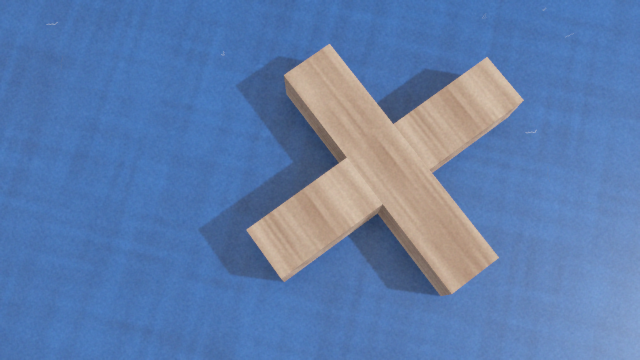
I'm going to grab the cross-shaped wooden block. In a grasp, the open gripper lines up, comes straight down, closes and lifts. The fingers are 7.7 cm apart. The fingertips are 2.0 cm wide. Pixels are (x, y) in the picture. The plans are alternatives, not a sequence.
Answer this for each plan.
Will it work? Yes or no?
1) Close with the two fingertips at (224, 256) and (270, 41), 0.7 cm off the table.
No
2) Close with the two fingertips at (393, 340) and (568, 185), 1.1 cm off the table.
Yes
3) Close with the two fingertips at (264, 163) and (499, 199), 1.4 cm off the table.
Yes
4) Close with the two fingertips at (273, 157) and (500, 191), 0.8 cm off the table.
Yes
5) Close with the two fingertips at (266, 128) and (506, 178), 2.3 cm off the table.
No
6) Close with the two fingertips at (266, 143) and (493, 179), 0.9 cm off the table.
Yes
